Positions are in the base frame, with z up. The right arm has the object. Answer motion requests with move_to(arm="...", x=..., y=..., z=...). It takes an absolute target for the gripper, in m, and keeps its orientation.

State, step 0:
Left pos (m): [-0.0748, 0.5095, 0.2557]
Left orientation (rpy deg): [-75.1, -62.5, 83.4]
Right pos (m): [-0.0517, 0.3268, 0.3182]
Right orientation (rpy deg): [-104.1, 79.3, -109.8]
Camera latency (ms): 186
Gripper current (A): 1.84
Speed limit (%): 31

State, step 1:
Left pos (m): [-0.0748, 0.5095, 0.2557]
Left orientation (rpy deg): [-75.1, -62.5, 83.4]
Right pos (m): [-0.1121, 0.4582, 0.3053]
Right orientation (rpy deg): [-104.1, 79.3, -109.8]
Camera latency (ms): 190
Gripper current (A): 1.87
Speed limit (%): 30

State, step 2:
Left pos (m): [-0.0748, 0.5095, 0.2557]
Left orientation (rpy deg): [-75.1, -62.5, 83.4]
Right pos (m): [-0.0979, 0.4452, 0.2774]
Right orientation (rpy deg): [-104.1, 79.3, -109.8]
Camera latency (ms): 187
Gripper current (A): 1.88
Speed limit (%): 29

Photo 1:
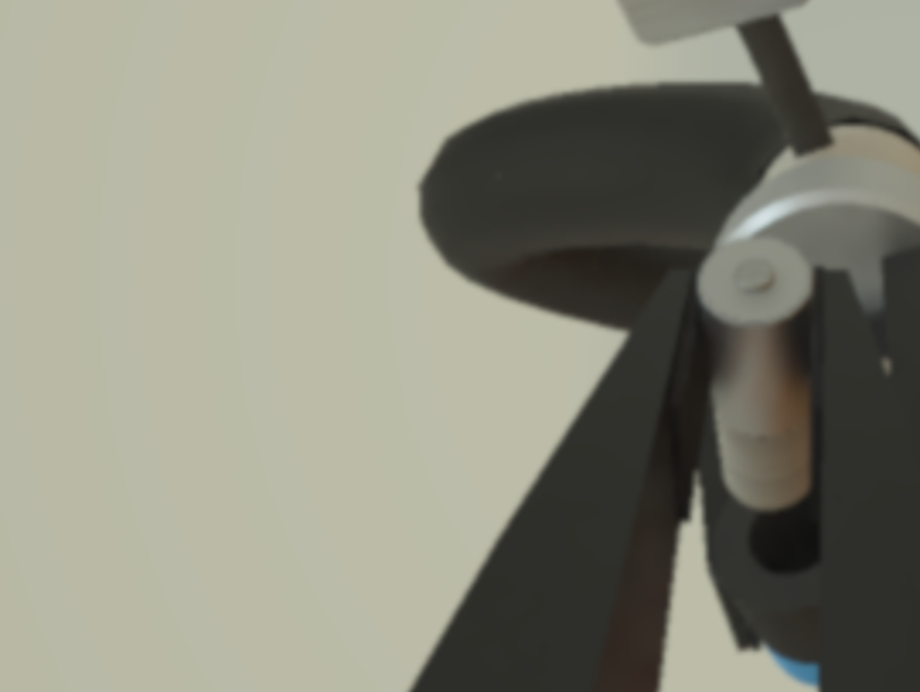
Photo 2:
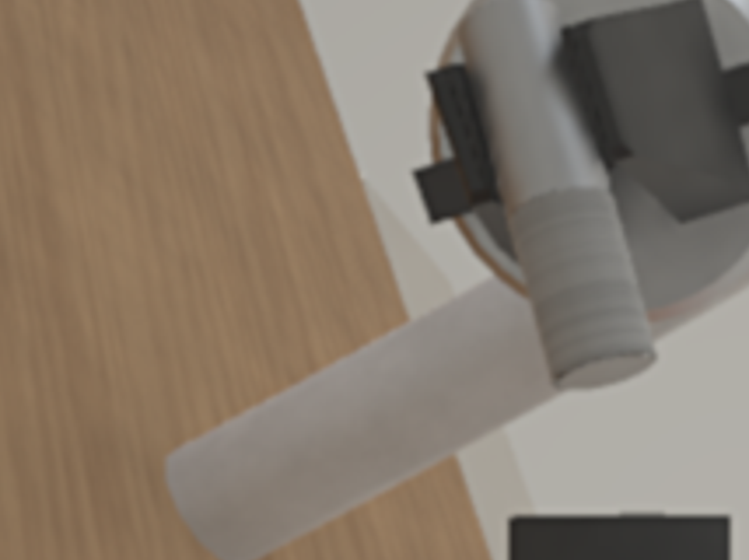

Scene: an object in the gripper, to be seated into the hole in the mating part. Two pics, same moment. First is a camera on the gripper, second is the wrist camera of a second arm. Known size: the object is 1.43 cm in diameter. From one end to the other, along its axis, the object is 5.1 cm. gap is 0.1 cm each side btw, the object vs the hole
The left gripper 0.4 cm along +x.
move_to(arm="left", x=-0.0708, y=0.5095, z=0.2557)
